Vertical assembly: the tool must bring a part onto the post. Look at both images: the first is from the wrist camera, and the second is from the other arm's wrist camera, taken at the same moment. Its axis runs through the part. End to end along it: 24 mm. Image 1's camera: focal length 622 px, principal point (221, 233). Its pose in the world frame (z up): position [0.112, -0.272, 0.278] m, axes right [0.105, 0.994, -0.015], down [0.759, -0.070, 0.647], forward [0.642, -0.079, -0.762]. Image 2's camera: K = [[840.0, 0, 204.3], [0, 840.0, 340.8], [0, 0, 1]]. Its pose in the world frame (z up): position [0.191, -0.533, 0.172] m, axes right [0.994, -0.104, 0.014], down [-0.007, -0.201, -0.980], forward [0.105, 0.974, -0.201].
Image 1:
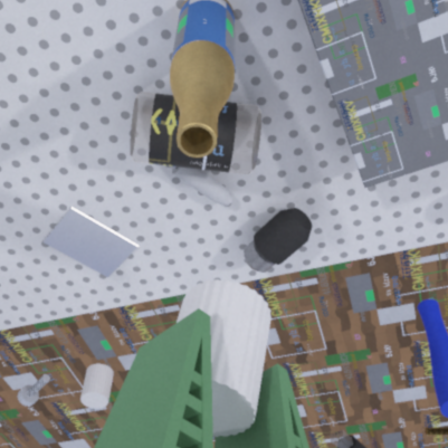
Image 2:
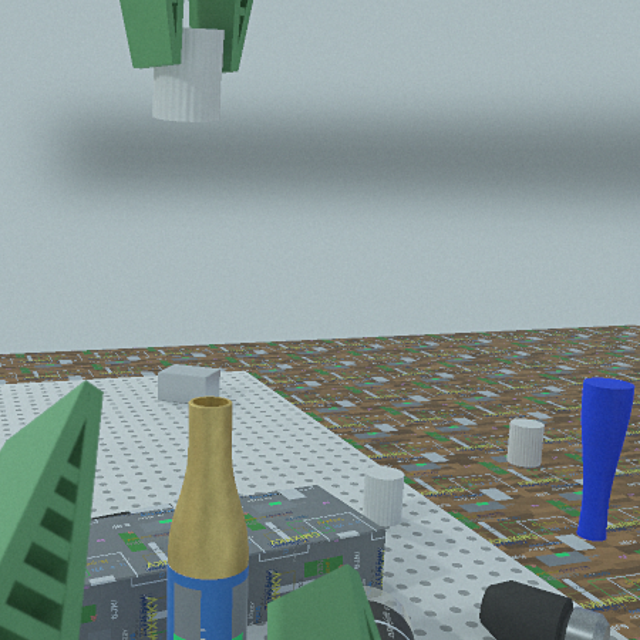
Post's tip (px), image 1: (196, 141)
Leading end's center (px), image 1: (226, 311)
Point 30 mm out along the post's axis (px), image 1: (192, 196)
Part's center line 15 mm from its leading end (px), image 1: (213, 367)
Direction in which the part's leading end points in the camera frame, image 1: [0.18, -0.66, 0.73]
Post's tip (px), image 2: (210, 401)
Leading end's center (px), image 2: (186, 118)
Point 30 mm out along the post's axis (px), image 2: (212, 302)
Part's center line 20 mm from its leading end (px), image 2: (188, 44)
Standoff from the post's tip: 82 mm
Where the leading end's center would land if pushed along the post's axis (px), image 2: (183, 392)
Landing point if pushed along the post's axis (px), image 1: (228, 118)
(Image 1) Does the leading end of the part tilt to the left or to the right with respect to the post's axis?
Right
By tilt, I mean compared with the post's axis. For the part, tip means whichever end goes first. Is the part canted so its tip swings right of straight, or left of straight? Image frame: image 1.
Right
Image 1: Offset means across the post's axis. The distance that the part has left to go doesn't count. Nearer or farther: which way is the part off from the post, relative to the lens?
Nearer
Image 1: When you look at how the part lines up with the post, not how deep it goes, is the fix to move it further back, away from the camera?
Yes
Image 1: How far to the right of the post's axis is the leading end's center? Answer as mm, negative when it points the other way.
10
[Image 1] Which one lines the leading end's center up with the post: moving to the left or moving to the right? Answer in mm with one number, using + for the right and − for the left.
-10
